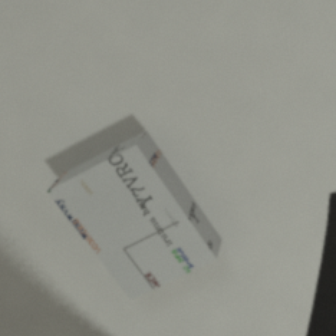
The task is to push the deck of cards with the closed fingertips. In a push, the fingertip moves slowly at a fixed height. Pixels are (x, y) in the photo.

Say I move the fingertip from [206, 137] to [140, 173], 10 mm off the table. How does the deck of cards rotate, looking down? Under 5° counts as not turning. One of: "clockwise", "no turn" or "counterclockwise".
counterclockwise
